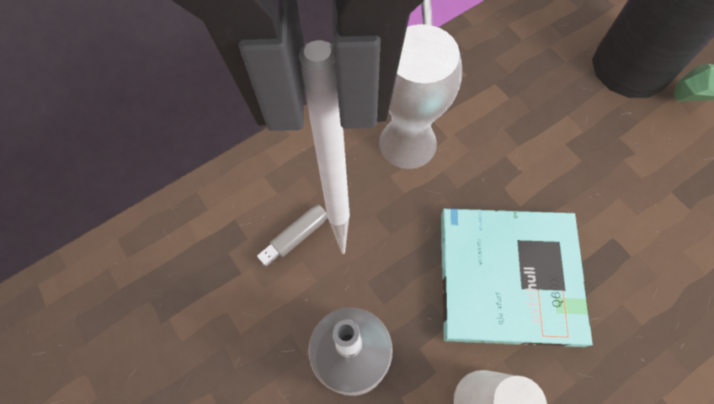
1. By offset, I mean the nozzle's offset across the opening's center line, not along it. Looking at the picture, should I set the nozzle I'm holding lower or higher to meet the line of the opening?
lower
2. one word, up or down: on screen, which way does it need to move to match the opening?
down
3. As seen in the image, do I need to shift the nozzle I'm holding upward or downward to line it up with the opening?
downward
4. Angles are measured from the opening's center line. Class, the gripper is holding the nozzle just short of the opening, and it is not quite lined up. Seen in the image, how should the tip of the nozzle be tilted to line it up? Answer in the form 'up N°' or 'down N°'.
up 3°
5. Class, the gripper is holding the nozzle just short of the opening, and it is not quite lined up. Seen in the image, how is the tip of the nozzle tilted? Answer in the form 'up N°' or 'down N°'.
down 3°
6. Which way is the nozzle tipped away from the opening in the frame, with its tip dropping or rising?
dropping
